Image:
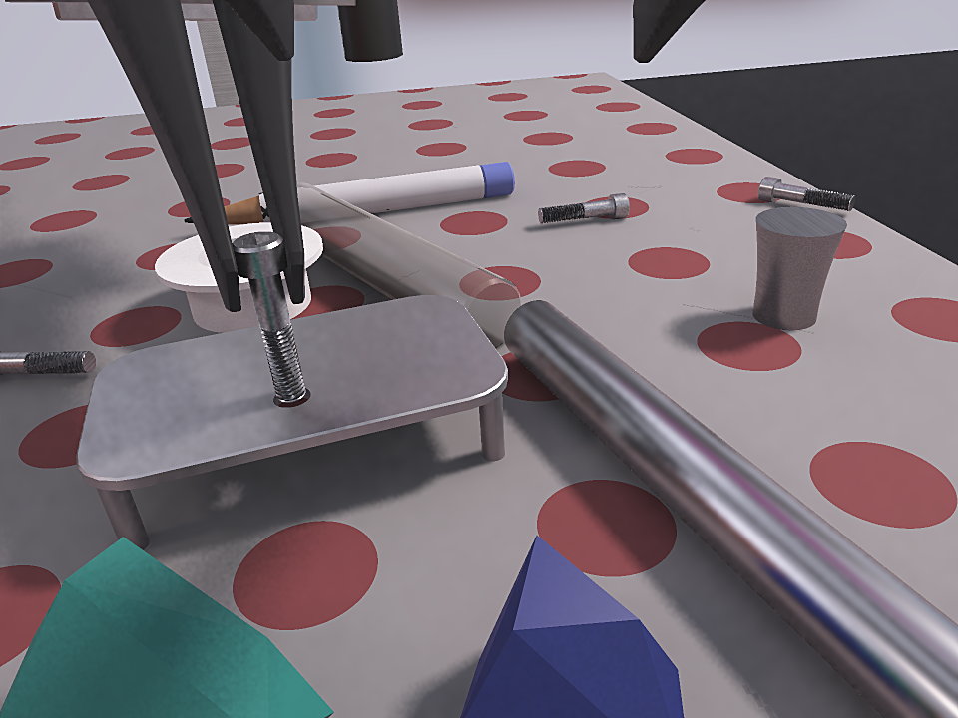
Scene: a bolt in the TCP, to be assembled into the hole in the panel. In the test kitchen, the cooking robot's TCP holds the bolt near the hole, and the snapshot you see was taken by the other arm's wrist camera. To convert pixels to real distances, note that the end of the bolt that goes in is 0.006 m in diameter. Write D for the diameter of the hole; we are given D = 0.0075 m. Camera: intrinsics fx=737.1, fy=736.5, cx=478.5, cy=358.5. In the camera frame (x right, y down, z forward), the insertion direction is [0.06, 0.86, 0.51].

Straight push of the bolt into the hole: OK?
Yes. It's lined up and straight, so guide it straight in.
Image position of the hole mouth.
x=292, y=397
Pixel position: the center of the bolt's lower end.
x=291, y=395
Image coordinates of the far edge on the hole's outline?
x=290, y=387
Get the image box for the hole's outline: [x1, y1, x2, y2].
[273, 386, 311, 407]
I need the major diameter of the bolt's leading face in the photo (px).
30
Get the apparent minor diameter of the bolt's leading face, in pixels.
15
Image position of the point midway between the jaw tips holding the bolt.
x=266, y=288
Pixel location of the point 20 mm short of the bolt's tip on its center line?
x=271, y=306
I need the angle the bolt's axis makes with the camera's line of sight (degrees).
59
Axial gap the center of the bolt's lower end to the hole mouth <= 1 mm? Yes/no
yes
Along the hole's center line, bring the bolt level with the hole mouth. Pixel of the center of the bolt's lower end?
x=291, y=395
